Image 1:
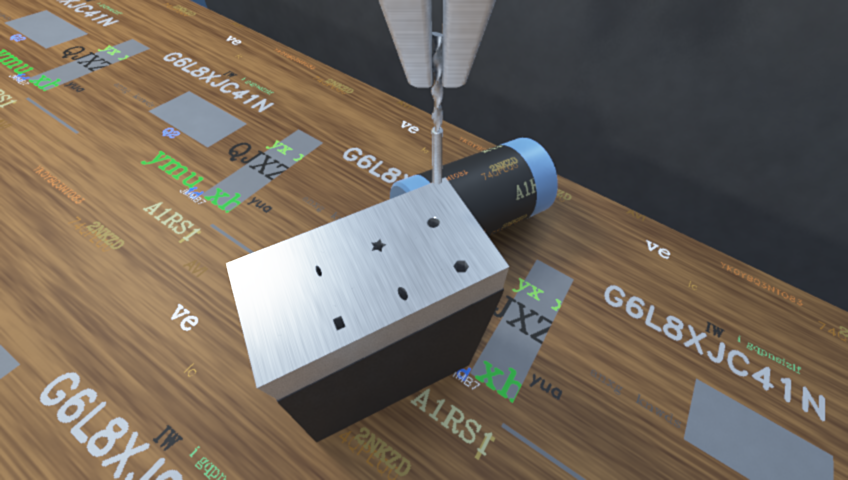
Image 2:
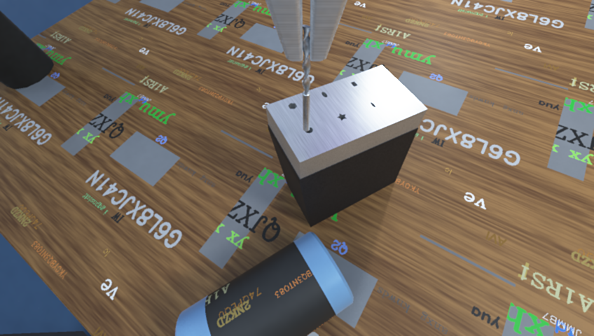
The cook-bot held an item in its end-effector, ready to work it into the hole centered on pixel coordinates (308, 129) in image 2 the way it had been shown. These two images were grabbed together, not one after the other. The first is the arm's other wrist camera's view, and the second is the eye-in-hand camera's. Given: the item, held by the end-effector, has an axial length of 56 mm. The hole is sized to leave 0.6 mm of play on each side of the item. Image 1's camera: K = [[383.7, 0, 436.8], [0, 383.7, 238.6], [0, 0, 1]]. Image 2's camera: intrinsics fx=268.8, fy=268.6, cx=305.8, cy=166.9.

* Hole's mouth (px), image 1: (433,222)
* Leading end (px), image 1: (437,181)
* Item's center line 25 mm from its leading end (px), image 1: (437,129)
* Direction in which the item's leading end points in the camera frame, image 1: [0.00, 0.55, 0.84]
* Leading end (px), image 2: (306,129)
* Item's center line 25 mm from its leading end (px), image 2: (306,92)
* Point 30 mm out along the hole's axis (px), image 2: (310,89)
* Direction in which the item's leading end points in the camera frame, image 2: [0.00, 0.55, 0.84]
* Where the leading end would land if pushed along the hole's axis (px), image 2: (306,143)
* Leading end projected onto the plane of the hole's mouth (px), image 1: (437,202)

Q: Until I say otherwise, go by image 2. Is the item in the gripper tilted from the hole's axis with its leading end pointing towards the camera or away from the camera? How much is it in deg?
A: 0 deg

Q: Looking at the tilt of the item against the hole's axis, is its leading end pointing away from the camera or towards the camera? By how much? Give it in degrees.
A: 0 deg

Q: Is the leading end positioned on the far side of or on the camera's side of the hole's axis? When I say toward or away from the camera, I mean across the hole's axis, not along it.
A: Camera's side

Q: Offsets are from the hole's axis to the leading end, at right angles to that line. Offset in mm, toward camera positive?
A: 10 mm

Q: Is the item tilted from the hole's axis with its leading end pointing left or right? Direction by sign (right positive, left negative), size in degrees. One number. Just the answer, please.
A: +1
